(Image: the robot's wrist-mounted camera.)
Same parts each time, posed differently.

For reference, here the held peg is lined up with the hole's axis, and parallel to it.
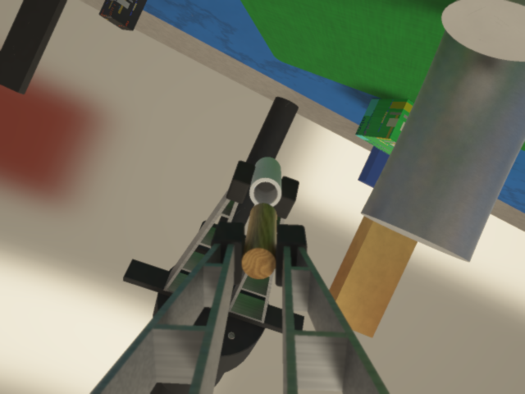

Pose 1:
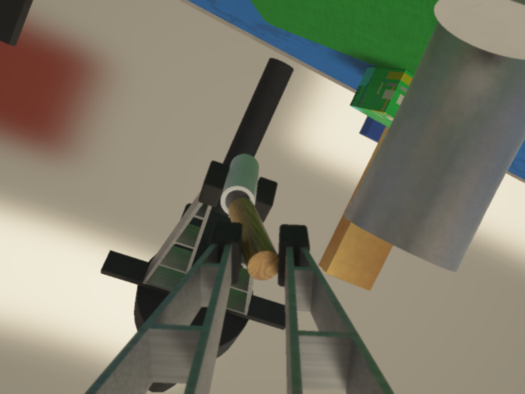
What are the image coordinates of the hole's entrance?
[237, 201]
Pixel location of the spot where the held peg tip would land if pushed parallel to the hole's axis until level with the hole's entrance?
[243, 197]
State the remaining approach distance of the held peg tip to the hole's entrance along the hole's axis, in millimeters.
12 mm

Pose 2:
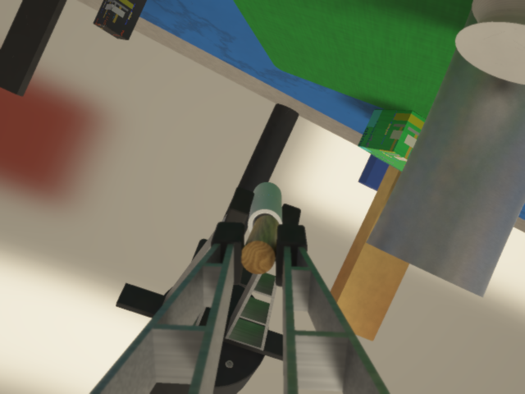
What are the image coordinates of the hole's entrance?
[264, 225]
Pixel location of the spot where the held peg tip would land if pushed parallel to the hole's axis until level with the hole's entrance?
[267, 217]
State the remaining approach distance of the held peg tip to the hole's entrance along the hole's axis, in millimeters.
12 mm

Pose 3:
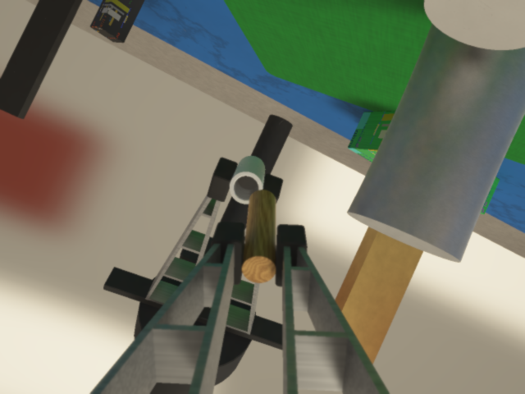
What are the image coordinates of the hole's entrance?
[246, 188]
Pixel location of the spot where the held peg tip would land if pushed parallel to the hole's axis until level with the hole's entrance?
[264, 188]
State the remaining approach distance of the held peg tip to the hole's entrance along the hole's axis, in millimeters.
Can't tell exactly from nearly end-on: roughly 7 to 28 mm. A side view would help.

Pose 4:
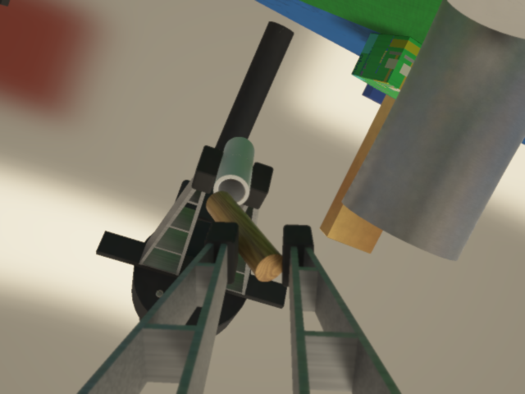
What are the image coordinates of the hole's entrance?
[231, 191]
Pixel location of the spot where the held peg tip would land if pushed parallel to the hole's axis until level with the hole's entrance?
[222, 190]
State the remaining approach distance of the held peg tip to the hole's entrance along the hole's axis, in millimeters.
10 mm

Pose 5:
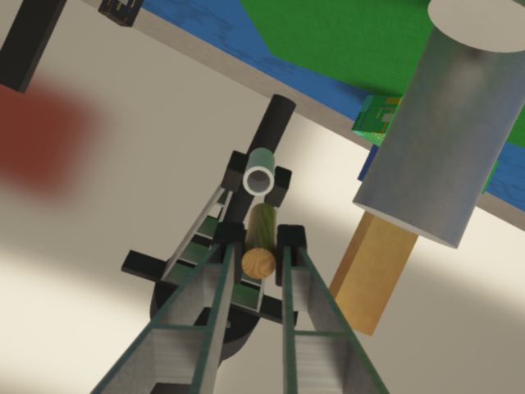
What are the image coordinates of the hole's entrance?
[258, 181]
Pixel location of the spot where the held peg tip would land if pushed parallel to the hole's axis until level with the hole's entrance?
[265, 188]
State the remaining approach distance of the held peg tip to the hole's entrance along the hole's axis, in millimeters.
36 mm
